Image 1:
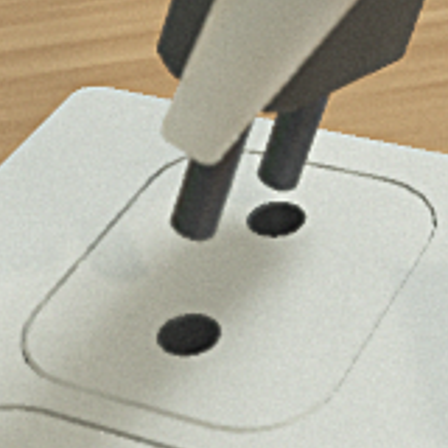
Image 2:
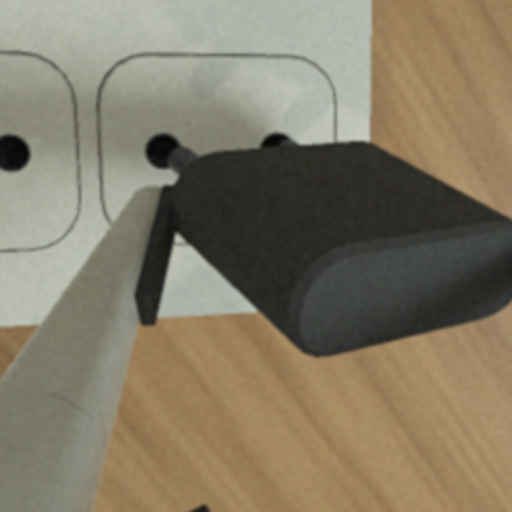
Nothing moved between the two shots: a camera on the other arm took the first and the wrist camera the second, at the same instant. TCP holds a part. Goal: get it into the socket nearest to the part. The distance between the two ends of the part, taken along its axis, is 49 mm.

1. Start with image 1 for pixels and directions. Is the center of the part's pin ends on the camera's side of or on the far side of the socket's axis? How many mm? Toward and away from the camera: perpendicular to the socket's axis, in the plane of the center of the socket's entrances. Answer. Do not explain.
1.3 mm to the far side
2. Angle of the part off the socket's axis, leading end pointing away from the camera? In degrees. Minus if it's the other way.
-11
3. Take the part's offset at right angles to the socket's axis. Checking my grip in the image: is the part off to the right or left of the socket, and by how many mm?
Right, 0.8 mm
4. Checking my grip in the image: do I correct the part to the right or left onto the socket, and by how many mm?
Left, 0.8 mm
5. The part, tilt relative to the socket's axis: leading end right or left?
left
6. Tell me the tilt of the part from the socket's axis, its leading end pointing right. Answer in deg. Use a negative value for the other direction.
-24
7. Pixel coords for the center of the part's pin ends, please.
(235, 206)
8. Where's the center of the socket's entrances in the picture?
(234, 274)
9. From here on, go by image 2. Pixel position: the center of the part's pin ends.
(235, 154)
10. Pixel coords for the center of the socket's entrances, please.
(221, 150)
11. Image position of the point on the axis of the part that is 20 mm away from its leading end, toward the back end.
(299, 199)
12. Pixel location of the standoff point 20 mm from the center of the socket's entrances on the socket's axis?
(234, 161)
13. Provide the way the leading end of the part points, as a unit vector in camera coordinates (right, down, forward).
[-0.55, -0.39, 0.74]
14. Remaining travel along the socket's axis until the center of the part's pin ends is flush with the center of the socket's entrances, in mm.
7.2 mm
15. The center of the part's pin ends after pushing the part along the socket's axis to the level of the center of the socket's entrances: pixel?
(230, 150)
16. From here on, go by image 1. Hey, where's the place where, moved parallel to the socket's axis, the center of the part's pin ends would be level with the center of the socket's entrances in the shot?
(242, 265)
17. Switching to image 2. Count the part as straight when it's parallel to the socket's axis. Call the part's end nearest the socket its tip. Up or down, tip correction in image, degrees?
Down 15°
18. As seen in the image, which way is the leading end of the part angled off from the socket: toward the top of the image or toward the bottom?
top
